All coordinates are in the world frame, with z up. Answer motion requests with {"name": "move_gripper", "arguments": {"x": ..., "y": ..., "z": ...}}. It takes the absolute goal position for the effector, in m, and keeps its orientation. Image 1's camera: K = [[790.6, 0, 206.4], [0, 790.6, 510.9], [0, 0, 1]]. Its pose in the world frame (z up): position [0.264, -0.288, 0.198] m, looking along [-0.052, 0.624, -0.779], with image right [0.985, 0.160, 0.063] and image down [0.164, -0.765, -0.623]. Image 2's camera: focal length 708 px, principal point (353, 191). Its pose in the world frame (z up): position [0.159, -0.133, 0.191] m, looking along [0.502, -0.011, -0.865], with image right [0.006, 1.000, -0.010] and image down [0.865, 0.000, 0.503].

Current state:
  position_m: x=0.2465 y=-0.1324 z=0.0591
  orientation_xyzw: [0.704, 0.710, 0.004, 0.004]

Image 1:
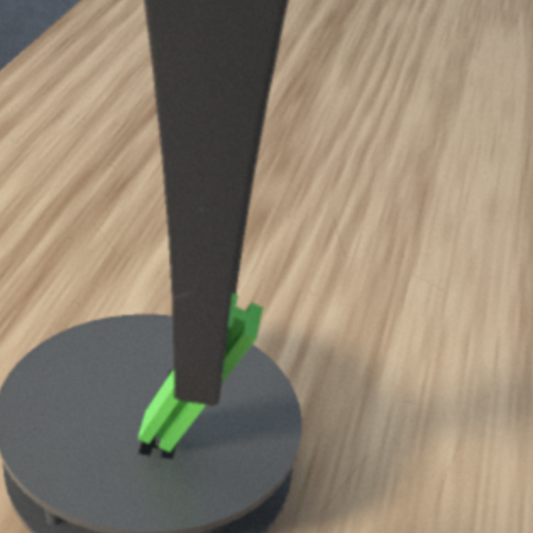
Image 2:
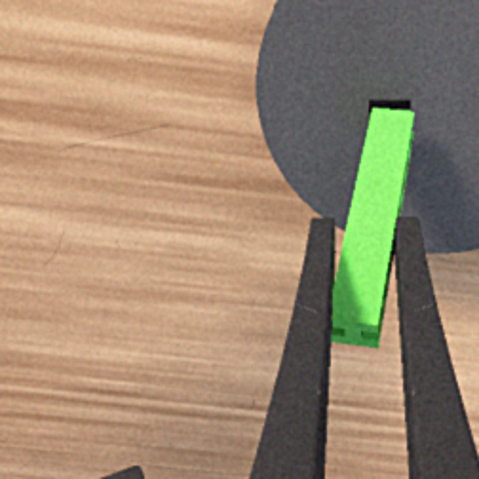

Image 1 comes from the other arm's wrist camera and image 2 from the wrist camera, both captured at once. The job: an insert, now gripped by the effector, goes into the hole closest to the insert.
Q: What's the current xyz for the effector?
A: x=0.2465 y=-0.1324 z=0.0591
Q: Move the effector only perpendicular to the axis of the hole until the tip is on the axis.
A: {"name": "move_gripper", "arguments": {"x": 0.2470, "y": -0.1331, "z": 0.0591}}
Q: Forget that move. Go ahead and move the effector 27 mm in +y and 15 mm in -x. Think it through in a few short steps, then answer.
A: Now at x=0.2465 y=-0.1324 z=0.0591
Move by x=-0.0150 y=0.0270 z=0.0000
x: 0.2465 - 0.0150 = 0.2315
y: -0.1324 + 0.0270 = -0.1054
z: 0.0591 + 0.0000 = 0.0591
Final answer: {"name": "move_gripper", "arguments": {"x": 0.2315, "y": -0.1054, "z": 0.0591}}
